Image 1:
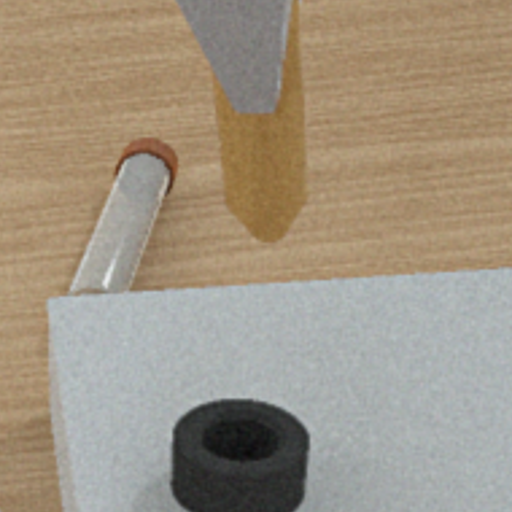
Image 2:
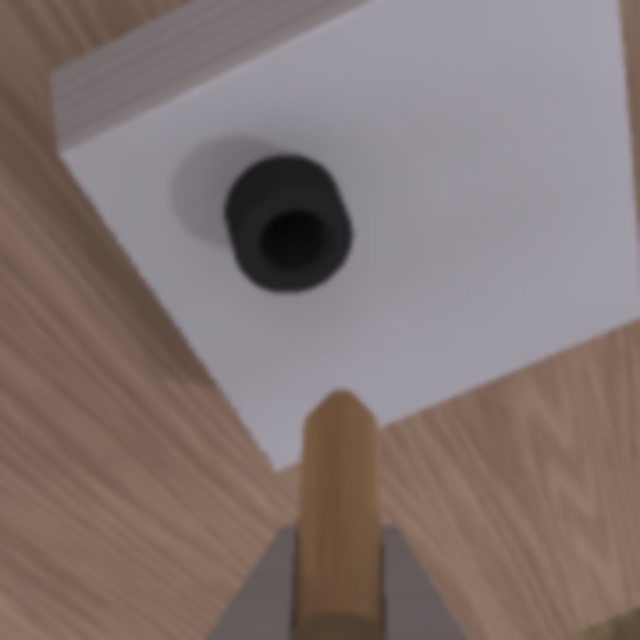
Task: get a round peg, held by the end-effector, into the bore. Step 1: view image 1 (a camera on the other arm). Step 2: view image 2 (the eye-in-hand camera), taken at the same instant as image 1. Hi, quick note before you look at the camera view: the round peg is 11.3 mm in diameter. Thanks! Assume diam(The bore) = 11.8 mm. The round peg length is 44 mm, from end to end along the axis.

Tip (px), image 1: (269, 232)
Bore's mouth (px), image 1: (240, 434)
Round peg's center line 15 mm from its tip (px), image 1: (262, 148)
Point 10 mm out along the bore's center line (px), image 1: (244, 381)
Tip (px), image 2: (341, 400)
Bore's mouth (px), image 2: (294, 244)
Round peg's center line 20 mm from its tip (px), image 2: (340, 495)
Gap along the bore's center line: 3.60 cm
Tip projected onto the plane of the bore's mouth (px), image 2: (294, 255)
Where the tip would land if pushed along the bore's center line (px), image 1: (254, 436)

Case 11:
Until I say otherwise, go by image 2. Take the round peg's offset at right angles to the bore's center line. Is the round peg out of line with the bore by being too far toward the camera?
No

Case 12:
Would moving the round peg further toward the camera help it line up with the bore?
Yes

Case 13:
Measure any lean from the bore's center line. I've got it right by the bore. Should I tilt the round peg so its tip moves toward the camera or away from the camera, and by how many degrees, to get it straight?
Tip toward the camera, 7.9°

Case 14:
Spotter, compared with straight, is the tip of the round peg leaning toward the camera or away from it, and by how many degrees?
Away from the camera, 7.9°

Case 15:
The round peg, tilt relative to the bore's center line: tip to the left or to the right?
Right

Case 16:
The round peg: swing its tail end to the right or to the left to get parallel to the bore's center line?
Right

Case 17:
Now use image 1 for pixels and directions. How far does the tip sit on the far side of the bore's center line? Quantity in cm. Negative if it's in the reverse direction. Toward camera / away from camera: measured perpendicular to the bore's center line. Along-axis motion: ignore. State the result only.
-0.04
